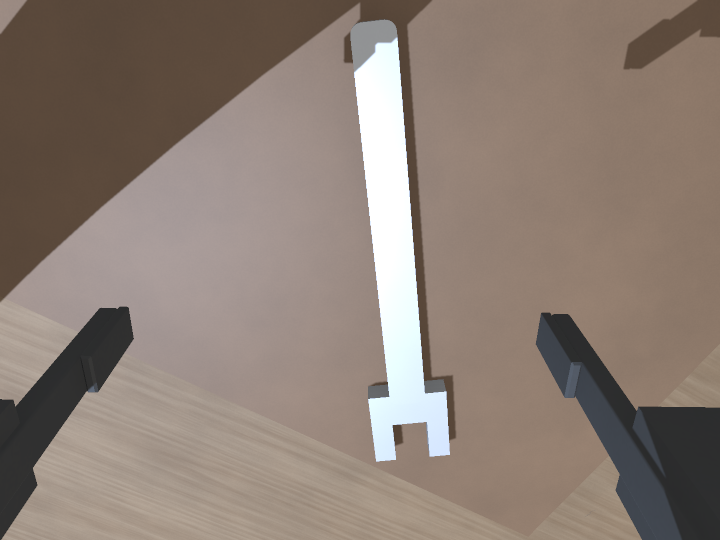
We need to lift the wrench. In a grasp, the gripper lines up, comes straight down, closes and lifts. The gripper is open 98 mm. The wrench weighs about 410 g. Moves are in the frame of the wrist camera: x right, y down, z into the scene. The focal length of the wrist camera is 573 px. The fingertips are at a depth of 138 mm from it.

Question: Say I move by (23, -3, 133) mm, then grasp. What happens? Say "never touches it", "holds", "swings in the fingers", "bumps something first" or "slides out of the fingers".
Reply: never touches it

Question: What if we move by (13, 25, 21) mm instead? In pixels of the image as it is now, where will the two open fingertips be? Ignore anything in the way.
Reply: (209, 407) and (562, 411)

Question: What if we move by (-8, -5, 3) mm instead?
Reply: (104, 299) and (502, 305)

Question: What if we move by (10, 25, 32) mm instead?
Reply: (208, 396) and (537, 399)

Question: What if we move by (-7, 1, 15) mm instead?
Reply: (128, 322) and (495, 327)

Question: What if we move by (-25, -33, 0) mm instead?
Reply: (28, 184) and (435, 191)

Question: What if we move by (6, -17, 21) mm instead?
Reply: (185, 255) and (537, 261)
